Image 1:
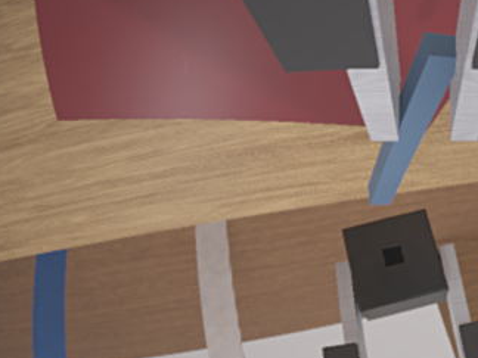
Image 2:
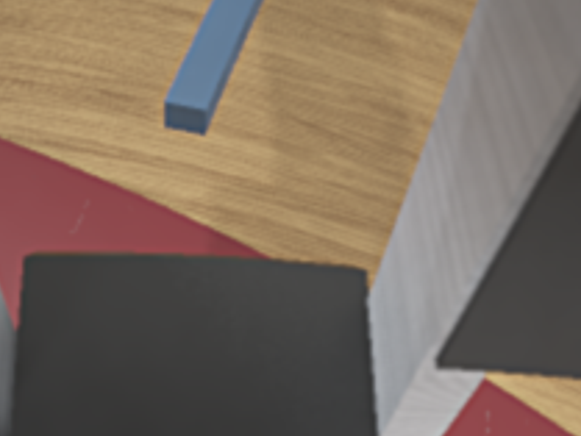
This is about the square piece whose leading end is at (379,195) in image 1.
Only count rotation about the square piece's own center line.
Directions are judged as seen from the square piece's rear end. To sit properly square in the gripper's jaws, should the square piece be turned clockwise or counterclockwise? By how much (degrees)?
Clockwise, 10.1 deg
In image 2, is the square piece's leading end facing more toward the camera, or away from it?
Toward
